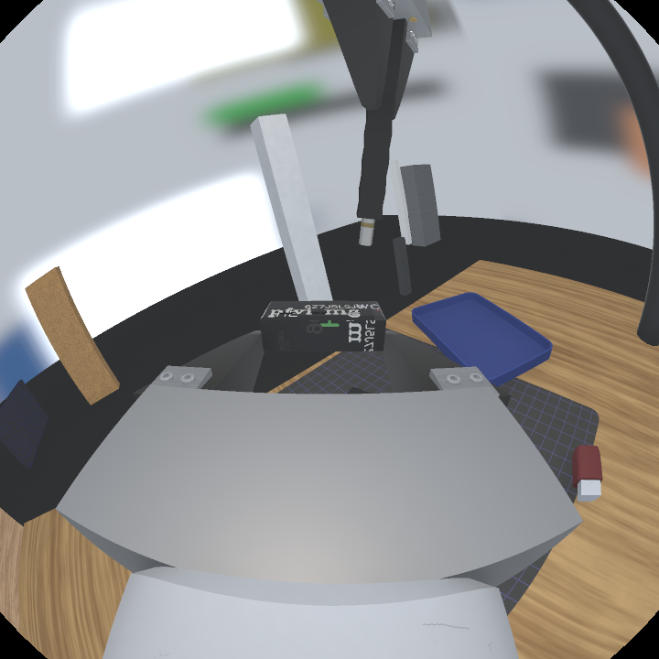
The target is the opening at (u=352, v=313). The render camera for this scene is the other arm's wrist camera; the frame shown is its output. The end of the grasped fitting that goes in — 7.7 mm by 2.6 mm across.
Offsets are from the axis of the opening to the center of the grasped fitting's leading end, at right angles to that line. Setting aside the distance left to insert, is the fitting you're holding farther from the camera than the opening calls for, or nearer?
Farther
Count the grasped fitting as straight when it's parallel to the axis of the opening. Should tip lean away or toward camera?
toward
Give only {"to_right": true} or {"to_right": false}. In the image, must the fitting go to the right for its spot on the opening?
{"to_right": false}
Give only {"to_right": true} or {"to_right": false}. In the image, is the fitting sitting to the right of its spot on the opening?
{"to_right": true}
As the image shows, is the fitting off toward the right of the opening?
Yes
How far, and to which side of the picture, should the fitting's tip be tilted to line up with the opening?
4.8° to the right
